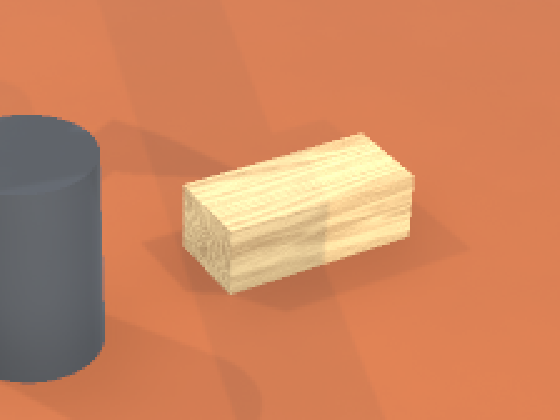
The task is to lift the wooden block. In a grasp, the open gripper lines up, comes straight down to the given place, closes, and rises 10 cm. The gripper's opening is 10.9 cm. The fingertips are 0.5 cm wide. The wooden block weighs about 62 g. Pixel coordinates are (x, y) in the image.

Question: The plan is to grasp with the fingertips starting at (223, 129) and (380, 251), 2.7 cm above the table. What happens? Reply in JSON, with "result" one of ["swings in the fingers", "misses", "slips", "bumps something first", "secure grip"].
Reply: {"result": "secure grip"}
